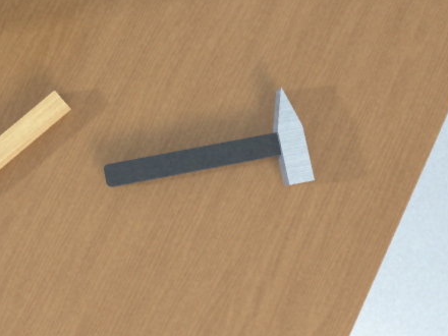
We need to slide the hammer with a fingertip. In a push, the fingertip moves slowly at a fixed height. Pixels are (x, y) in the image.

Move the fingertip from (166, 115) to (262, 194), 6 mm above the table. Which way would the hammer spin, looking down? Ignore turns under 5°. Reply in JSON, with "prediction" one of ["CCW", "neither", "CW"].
{"prediction": "CCW"}
